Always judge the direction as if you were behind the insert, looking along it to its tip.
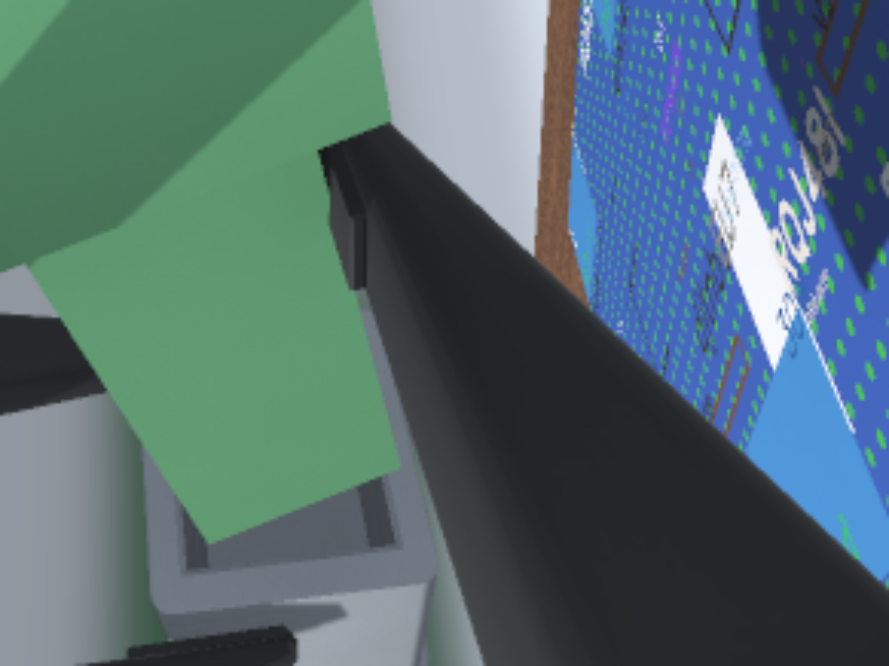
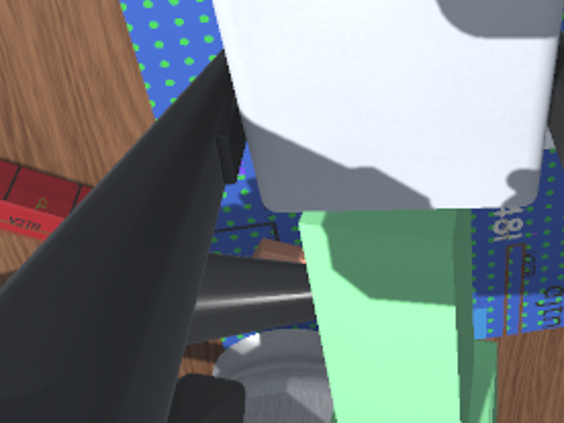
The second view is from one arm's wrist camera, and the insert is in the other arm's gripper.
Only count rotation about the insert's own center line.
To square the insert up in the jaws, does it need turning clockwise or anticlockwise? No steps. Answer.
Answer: clockwise
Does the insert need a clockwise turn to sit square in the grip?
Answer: yes
